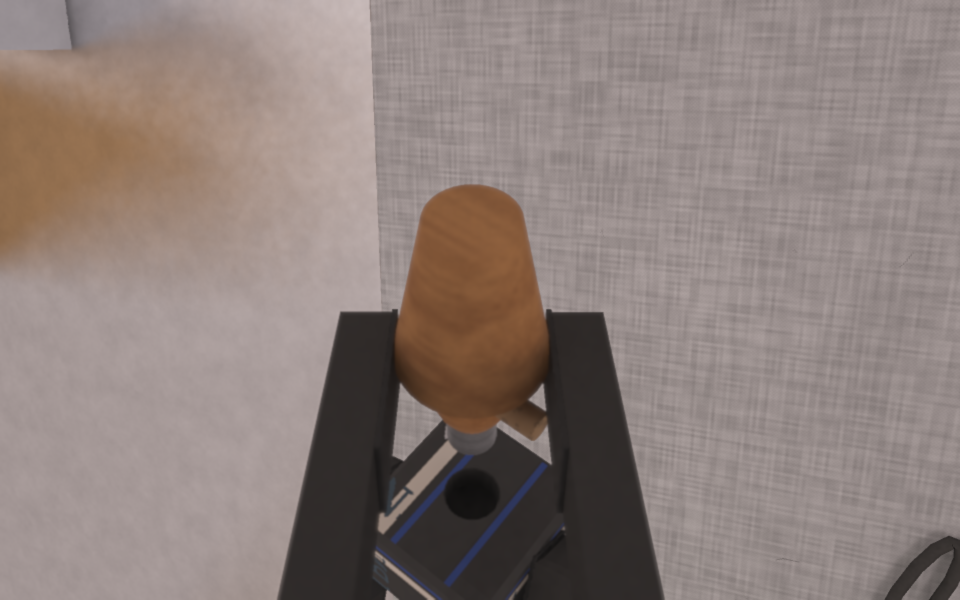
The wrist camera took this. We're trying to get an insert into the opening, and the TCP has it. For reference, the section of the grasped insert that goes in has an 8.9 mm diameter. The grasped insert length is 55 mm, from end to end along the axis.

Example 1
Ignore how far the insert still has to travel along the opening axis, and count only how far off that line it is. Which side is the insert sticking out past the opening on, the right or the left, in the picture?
left
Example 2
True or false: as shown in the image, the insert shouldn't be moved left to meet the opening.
True
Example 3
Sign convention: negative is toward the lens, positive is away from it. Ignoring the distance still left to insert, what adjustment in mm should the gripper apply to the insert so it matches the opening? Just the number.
-5.9
